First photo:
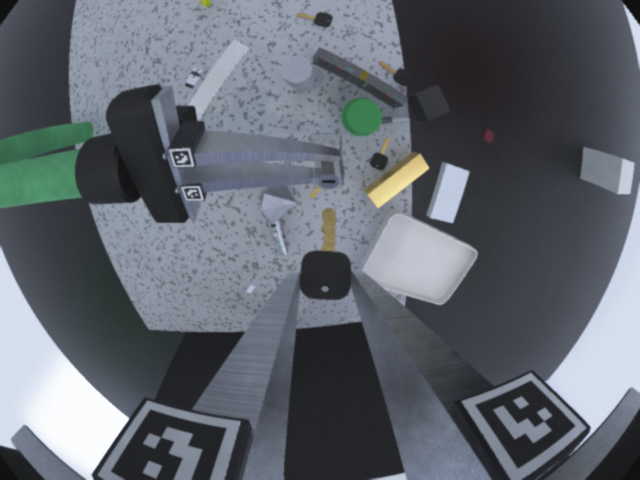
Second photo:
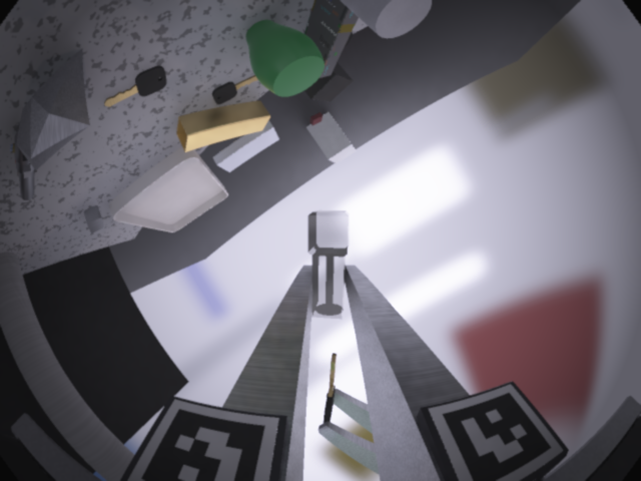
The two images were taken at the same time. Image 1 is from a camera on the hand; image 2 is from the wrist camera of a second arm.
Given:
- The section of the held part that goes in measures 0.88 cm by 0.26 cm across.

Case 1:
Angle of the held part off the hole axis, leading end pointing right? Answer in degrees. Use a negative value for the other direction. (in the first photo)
5
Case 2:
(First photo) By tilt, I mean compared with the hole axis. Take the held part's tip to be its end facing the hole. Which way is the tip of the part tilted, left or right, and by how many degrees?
Right, 5 degrees
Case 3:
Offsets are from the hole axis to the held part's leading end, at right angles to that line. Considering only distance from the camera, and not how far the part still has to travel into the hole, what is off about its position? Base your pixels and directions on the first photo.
It is too close to the camera
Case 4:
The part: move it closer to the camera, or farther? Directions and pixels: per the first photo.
Farther
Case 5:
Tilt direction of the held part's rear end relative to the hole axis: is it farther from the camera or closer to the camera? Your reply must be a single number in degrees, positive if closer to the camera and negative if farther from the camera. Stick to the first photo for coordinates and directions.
-1
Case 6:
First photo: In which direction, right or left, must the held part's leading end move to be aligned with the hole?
right
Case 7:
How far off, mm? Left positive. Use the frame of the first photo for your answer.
1 mm
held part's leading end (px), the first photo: (328, 209)
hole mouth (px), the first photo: (328, 181)
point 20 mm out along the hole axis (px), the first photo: (330, 203)
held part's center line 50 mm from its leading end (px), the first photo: (324, 288)
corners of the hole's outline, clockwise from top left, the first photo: (322, 180), (335, 180), (335, 183), (322, 183)
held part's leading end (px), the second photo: (334, 354)
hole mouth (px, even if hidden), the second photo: (329, 309)
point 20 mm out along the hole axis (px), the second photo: (328, 341)
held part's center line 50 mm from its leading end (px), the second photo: (328, 414)
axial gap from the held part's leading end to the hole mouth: 27 mm
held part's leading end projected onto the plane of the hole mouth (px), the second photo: (335, 310)
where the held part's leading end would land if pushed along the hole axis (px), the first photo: (326, 177)
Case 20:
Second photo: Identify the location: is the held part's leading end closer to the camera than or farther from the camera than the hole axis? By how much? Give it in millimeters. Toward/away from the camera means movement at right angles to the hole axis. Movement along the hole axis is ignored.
closer, 2 mm
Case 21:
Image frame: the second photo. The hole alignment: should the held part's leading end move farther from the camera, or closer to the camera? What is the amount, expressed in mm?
farther, 2 mm
